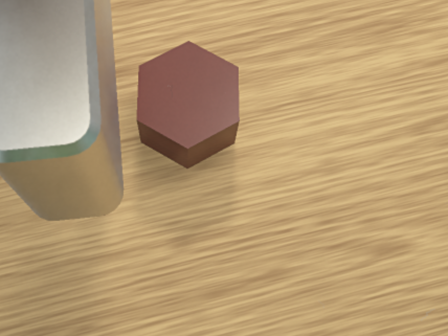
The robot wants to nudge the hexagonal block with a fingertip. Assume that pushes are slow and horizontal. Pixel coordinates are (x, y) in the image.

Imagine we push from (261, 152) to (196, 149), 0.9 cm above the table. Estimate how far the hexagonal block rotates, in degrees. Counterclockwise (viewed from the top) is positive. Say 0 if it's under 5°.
-18

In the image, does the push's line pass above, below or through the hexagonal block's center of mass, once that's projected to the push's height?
Below it

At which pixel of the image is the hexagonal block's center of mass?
(188, 105)

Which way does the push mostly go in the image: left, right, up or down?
left
